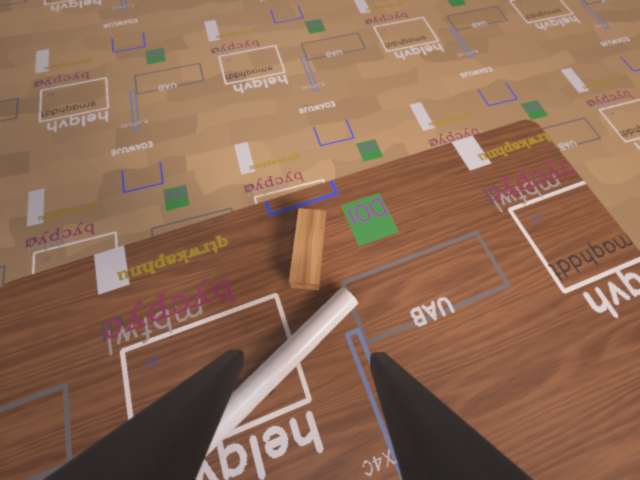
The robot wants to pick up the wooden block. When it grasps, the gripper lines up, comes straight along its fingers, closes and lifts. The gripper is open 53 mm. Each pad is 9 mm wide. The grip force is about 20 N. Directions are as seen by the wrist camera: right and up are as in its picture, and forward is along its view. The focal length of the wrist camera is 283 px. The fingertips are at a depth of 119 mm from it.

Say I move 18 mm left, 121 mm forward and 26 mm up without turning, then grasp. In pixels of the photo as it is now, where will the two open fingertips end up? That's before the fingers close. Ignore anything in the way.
[261, 267] and [323, 268]

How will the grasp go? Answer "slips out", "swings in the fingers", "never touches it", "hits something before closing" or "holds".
holds

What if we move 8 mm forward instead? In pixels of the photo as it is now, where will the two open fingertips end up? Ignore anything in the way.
[248, 351] and [366, 353]

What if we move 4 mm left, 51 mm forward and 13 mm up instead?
[260, 300] and [348, 302]
